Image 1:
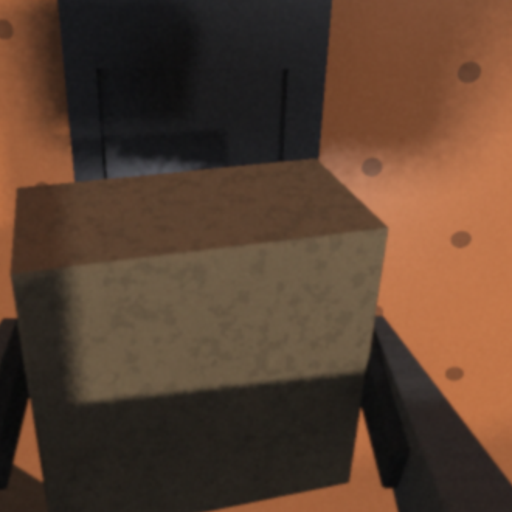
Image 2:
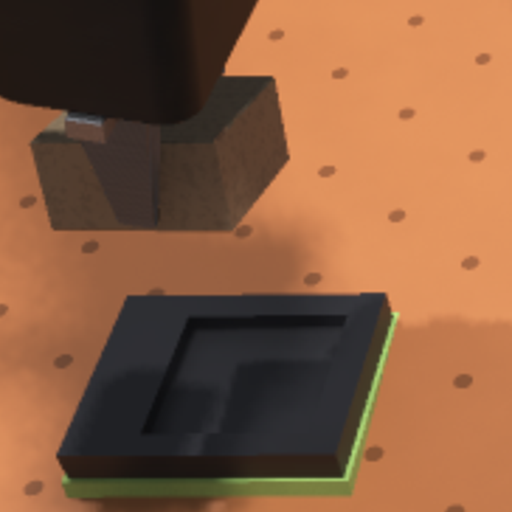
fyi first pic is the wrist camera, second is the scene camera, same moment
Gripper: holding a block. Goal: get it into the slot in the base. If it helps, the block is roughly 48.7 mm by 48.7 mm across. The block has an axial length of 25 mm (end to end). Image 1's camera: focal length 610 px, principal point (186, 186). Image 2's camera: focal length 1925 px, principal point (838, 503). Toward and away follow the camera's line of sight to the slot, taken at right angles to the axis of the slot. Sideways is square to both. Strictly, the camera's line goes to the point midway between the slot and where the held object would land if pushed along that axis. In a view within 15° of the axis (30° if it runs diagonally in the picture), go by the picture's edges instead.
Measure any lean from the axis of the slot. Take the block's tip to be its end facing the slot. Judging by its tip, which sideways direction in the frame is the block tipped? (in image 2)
Left

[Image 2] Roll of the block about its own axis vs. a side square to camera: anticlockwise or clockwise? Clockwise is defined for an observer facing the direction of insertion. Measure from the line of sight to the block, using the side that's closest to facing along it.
clockwise

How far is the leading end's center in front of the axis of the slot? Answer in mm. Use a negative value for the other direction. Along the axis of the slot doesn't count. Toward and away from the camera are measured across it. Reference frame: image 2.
-0.5

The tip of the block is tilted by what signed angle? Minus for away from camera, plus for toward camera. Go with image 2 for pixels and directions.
+13°

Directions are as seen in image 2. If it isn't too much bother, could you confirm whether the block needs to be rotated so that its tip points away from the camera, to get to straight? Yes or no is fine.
Yes

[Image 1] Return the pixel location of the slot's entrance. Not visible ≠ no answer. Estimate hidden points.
(191, 158)

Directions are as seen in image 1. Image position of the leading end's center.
(175, 295)

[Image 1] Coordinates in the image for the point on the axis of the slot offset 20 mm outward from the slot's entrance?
(187, 187)

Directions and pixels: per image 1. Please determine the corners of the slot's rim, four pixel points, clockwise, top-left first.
(95, 68), (288, 68), (278, 239), (107, 236)

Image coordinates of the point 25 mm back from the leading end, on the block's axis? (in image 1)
(209, 398)

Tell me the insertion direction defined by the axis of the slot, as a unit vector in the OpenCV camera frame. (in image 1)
[0.06, -0.41, 0.91]

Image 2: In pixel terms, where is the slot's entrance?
(246, 372)

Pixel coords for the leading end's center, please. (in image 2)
(175, 195)

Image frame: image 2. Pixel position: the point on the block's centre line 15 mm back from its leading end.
(164, 143)

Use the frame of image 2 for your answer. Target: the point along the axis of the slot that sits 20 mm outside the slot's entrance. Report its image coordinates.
(226, 323)

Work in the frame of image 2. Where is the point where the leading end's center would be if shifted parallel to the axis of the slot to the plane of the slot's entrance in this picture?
(247, 371)

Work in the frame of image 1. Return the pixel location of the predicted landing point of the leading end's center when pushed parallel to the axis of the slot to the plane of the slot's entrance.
(193, 158)

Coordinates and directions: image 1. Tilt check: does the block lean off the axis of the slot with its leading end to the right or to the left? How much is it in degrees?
left, 16 degrees
